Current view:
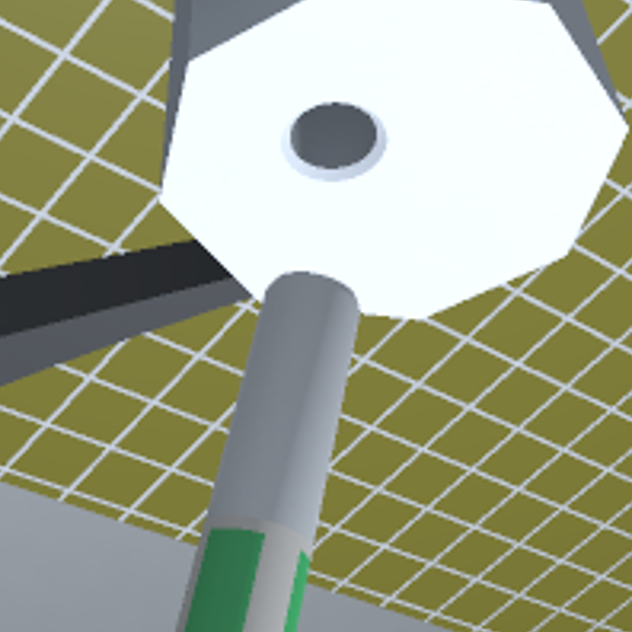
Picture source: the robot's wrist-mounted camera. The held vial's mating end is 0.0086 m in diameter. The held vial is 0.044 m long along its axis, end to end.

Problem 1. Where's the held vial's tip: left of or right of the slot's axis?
Left
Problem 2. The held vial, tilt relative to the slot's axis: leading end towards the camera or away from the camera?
Towards
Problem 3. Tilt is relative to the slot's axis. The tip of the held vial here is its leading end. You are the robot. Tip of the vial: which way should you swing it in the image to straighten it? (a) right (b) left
b
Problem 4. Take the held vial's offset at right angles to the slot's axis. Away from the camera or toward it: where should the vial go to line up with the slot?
Away from it
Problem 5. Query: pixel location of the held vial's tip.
(314, 295)
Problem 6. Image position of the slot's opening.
(334, 142)
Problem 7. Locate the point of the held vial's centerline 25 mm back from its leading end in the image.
(247, 582)
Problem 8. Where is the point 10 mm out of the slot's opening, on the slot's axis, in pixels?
(339, 209)
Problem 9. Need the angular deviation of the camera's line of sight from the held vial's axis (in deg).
61°
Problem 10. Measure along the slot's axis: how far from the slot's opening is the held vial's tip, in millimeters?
24.6 mm
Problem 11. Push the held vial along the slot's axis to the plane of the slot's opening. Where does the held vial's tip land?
(304, 115)
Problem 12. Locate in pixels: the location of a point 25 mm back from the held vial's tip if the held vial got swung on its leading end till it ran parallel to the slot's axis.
(329, 556)
